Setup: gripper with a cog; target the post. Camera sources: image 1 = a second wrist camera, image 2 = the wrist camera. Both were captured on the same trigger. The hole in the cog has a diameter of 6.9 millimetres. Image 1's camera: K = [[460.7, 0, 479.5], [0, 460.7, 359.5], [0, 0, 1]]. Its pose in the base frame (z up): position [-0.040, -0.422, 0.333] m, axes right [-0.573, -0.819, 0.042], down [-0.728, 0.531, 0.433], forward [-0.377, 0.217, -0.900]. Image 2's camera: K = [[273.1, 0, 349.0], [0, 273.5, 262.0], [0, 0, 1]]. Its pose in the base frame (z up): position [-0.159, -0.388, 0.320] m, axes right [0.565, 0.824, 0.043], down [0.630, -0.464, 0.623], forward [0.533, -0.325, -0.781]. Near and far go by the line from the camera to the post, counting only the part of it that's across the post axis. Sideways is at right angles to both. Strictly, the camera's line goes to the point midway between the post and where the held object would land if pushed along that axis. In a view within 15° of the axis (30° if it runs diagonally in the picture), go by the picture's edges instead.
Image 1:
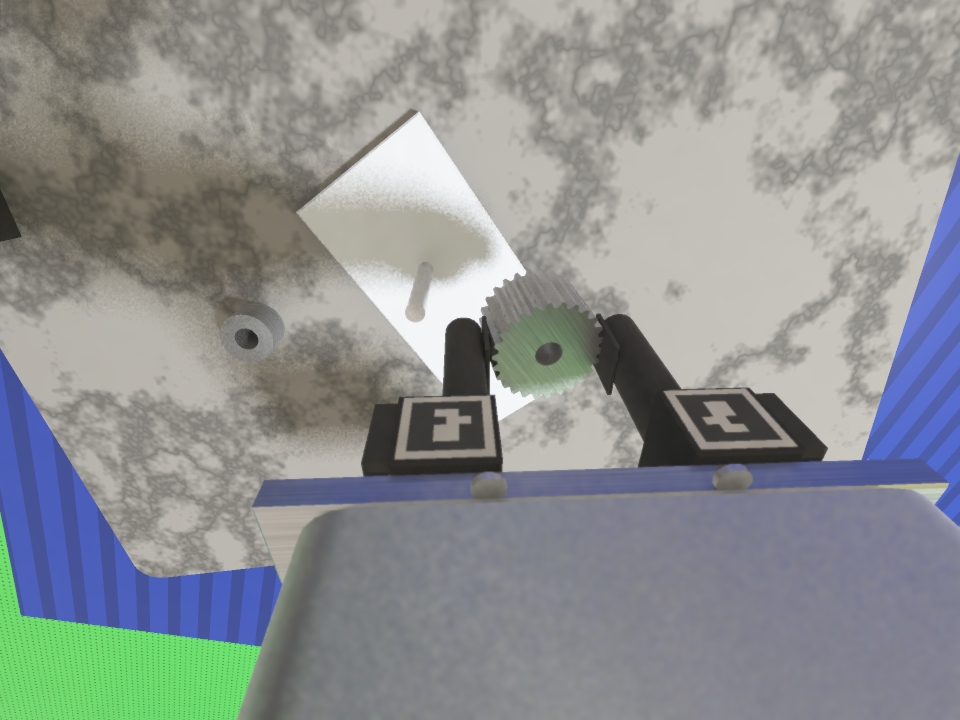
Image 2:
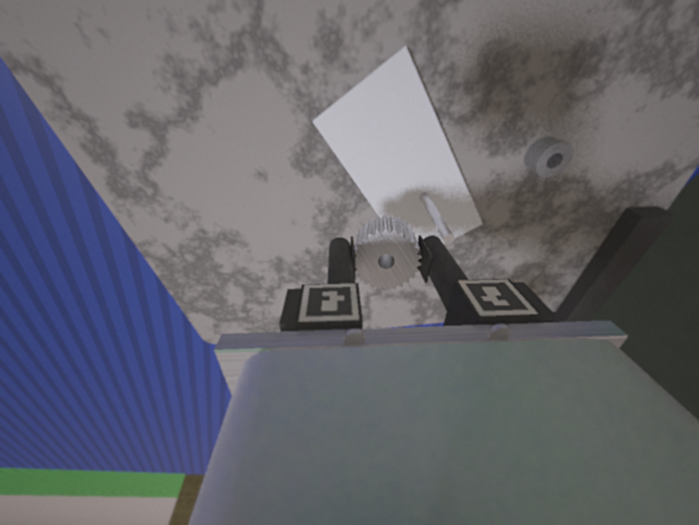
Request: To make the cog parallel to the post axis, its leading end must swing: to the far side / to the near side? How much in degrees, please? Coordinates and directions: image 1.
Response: far side, 11°

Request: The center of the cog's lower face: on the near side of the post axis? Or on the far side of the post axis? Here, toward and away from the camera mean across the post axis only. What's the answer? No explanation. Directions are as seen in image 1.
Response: far side

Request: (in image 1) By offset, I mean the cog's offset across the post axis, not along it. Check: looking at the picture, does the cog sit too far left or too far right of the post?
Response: Too far right

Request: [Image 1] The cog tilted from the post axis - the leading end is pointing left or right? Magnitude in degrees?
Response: left, 7°

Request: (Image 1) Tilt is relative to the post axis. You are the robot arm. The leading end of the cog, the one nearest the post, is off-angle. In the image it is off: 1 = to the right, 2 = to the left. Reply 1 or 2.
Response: 2

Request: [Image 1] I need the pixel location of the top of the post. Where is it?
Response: [415, 313]

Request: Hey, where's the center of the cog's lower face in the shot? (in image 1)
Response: [529, 317]

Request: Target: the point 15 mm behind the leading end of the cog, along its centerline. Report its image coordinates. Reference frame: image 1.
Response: [545, 347]

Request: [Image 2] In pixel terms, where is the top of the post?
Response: [448, 239]

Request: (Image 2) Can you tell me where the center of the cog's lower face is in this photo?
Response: [385, 243]

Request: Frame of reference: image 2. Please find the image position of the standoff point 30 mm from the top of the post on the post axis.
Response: [473, 280]

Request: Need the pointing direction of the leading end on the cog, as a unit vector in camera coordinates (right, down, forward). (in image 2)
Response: [0.09, -0.47, 0.88]

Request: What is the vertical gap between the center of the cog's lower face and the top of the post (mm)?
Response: 3.5 mm

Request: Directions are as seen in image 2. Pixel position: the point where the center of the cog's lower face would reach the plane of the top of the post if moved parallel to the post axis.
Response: [384, 239]

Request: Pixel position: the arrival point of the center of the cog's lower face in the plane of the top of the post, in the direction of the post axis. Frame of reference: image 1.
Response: [527, 312]

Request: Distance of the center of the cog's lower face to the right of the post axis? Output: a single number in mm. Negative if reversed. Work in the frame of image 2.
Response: -27.9

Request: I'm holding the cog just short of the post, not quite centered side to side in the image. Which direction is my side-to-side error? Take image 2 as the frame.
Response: Leftward.
